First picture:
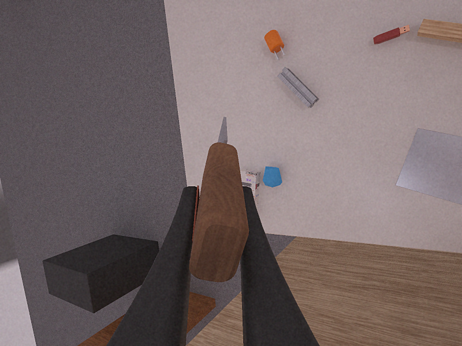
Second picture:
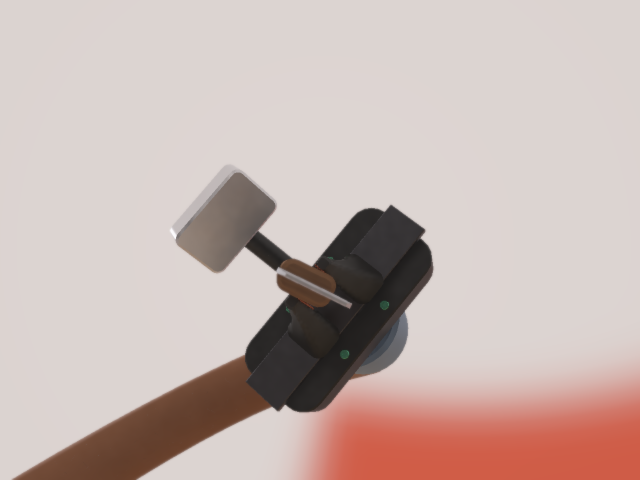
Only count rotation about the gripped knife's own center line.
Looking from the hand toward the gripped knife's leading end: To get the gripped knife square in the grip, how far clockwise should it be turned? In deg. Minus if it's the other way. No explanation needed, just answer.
-13.3
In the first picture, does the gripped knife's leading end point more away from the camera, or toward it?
away
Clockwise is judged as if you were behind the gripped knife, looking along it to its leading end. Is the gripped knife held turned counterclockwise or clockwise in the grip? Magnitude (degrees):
13.3° clockwise
